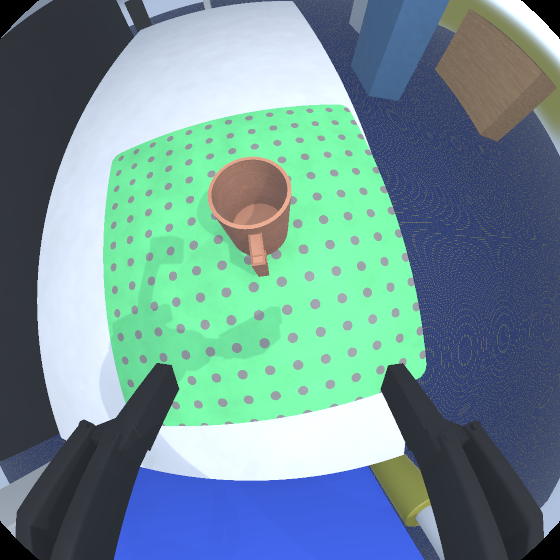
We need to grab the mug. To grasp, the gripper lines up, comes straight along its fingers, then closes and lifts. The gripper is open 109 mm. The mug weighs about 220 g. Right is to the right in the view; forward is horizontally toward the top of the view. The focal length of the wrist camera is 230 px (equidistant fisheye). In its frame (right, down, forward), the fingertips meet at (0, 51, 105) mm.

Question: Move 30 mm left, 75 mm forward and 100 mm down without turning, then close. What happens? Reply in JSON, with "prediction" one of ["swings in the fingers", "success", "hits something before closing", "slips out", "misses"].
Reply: {"prediction": "success"}

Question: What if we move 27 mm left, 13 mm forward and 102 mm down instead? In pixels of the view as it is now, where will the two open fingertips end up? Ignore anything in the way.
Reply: (195, 332) and (310, 335)

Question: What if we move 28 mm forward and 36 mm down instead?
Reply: (197, 322) and (362, 322)

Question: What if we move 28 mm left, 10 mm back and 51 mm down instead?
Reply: (172, 368) and (317, 374)

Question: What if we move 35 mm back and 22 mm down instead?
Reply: (194, 418) and (365, 419)

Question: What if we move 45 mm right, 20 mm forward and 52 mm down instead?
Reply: (266, 334) and (407, 328)

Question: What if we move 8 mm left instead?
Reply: (162, 375) and (370, 379)

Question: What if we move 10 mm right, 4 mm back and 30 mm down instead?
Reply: (209, 372) and (377, 369)

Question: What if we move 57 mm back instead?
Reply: (187, 463) and (372, 463)
